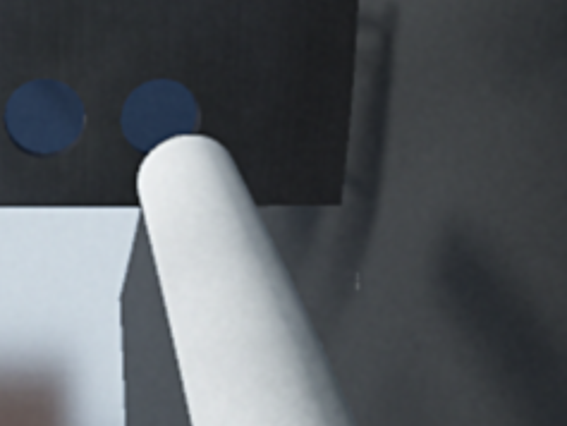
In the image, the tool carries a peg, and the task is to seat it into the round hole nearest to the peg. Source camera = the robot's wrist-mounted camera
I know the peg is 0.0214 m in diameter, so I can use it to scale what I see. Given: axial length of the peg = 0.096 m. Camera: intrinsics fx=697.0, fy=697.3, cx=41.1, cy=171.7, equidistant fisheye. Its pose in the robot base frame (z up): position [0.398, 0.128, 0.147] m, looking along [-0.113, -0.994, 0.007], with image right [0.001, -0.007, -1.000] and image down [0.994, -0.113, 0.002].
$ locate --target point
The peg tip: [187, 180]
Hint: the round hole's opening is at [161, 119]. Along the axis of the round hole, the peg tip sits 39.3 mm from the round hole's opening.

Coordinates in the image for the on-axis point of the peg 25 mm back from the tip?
[211, 245]
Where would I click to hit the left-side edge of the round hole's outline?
[121, 119]
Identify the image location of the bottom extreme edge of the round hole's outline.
[159, 158]
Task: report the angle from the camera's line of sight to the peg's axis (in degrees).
31
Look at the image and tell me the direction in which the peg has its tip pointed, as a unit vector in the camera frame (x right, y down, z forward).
[0.00, -0.47, 0.88]
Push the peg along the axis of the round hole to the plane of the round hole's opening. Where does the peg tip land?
[159, 139]
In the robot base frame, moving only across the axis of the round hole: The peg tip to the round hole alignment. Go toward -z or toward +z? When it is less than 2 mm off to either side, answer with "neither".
neither
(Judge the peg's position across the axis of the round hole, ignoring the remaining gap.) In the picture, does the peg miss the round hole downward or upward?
It misses downward in the picture.
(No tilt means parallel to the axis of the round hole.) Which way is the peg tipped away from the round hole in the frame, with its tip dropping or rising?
rising
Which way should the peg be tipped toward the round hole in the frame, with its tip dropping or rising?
dropping
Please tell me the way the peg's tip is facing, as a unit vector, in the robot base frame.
[-0.57, -0.82, 0.01]
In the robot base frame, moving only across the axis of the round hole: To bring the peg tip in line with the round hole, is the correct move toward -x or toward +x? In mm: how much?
5.0 mm -x
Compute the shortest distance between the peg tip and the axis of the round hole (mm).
5.4
